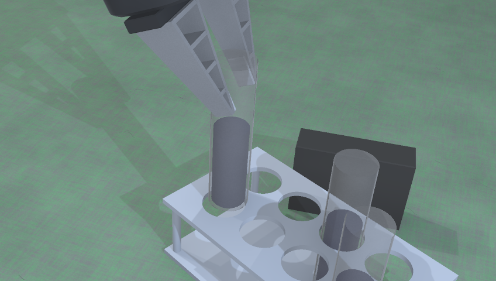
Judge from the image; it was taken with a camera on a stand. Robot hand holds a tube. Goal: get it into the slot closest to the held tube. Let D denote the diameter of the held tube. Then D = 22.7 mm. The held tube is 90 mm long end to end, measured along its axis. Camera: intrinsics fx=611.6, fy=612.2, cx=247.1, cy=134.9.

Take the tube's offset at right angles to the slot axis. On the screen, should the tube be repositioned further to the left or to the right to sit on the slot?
It should be repositioned further to the left.
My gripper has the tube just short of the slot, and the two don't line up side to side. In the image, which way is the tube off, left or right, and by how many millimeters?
Right, 2.3 mm
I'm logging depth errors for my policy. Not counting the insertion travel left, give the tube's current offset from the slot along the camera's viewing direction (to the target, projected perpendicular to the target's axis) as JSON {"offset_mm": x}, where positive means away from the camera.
{"offset_mm": 2.8}
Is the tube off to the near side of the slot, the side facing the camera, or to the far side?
far
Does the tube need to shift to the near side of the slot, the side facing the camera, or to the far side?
near
